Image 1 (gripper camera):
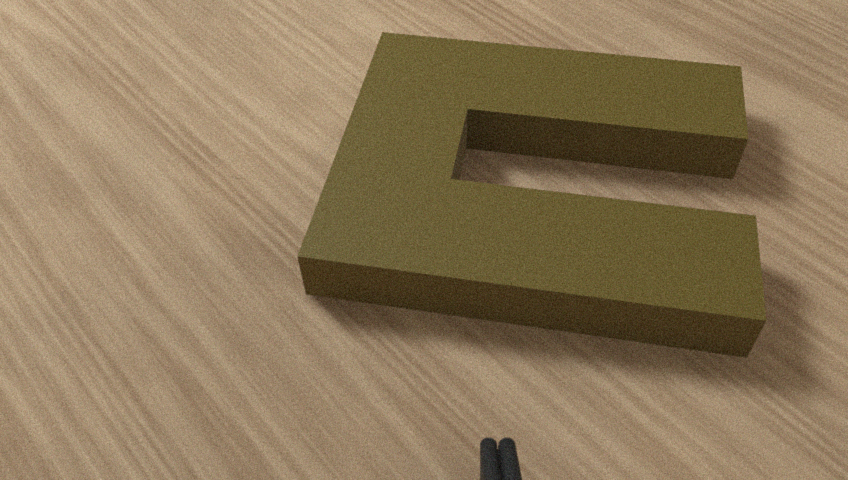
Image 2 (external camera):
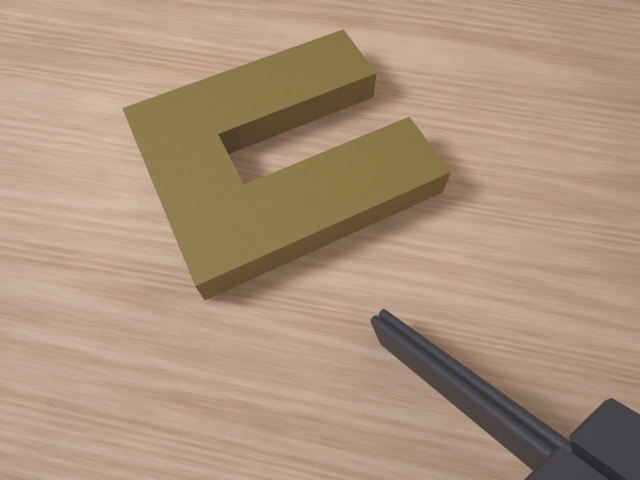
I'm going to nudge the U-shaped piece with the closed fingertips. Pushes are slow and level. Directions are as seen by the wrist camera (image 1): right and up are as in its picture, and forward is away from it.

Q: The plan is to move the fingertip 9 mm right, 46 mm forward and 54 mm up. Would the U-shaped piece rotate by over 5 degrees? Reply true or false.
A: false
